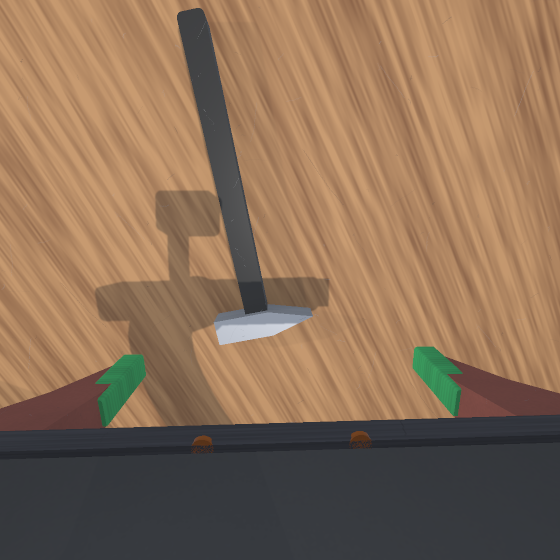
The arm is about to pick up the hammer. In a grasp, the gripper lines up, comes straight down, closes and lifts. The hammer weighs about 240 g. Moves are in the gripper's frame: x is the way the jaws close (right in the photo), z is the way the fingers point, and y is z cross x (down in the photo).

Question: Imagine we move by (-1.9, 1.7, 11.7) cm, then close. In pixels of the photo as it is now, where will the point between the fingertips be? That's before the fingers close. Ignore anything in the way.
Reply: (253, 307)

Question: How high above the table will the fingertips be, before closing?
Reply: 2.3 cm

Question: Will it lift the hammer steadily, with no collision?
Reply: No
